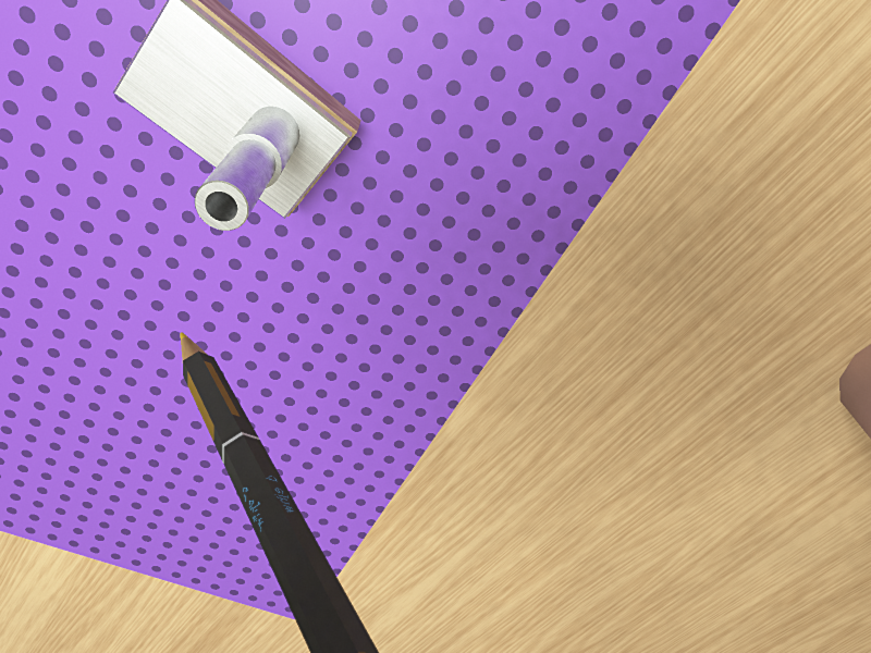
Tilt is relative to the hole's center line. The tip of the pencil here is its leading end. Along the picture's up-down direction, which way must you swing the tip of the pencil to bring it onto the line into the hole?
Upward

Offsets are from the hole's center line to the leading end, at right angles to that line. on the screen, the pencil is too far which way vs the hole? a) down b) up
a

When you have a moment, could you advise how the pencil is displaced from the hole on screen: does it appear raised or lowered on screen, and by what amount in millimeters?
Lowered, 15.5 mm

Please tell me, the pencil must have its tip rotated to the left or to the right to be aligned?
To the right.

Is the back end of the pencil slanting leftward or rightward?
It slants rightward.
